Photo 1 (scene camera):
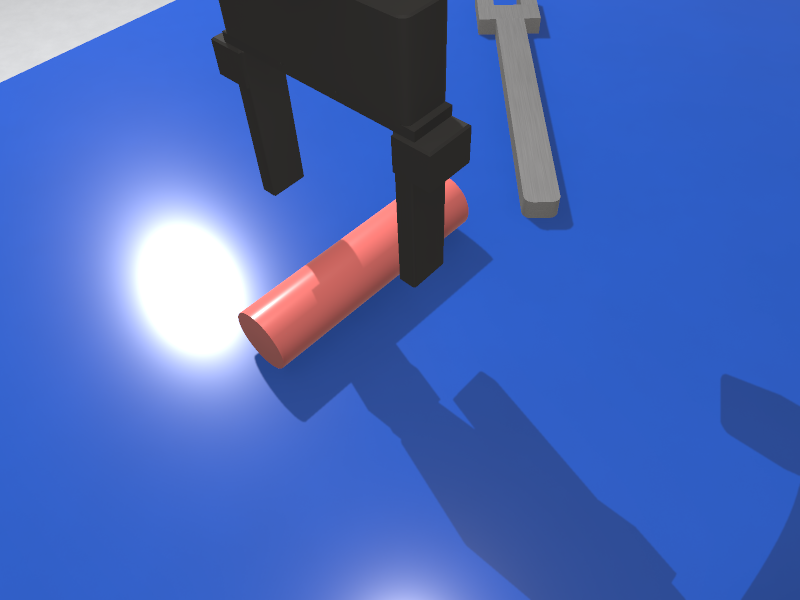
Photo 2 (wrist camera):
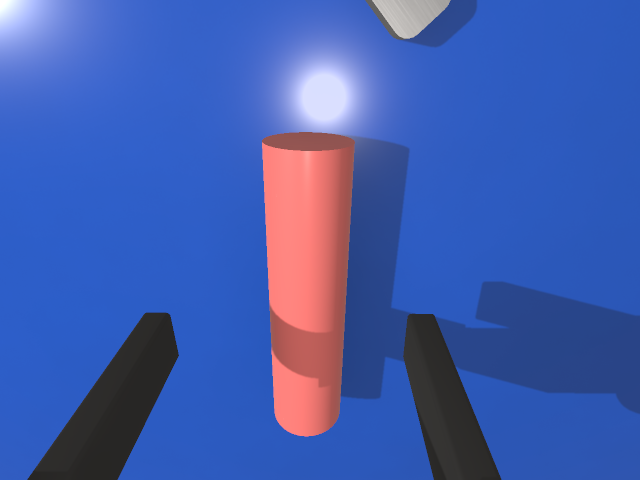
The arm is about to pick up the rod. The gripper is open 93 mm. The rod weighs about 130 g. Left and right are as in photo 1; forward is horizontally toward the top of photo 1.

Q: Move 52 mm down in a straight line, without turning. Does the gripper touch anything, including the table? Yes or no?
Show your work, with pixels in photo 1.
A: Path of the gripper's tip: (348, 224) to (356, 288)
Height above the table: 45 mm to -7 mm
After 46 mm, a finger hits the table at (440, 320).
Answer: Yes
